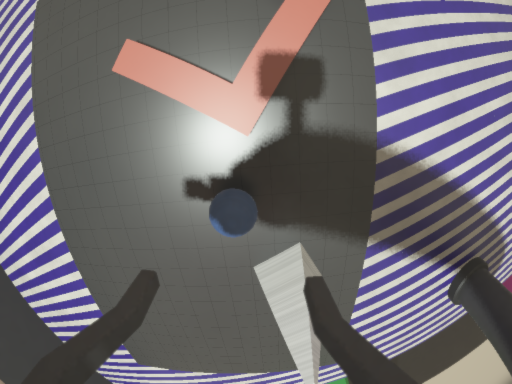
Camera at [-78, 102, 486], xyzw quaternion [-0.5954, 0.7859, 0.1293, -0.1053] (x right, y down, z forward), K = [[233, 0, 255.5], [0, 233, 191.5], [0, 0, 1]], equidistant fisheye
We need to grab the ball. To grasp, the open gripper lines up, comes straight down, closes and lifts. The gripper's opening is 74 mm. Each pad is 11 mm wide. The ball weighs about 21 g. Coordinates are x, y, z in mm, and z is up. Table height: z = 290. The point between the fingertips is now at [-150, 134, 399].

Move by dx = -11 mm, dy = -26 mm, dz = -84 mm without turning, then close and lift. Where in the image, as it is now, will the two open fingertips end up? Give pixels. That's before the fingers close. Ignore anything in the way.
[227, 216] and [317, 217]

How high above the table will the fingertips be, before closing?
25 mm

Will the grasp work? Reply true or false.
false

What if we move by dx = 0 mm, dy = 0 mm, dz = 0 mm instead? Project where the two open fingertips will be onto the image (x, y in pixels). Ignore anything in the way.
[158, 279] and [304, 284]

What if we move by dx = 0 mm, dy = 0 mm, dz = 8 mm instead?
[153, 288] and [307, 295]

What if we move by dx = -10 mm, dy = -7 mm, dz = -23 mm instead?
[187, 265] and [311, 267]

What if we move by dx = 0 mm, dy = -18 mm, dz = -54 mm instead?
[207, 224] and [315, 226]
